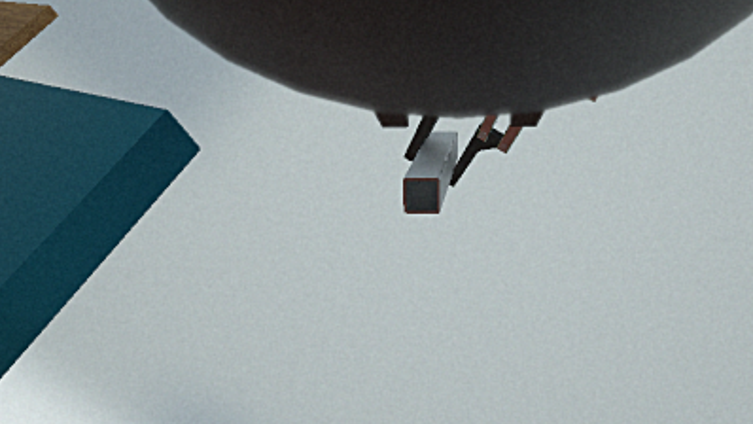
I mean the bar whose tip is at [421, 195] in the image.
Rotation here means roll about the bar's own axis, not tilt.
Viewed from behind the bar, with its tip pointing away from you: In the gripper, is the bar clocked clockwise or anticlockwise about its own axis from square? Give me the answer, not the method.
Clockwise
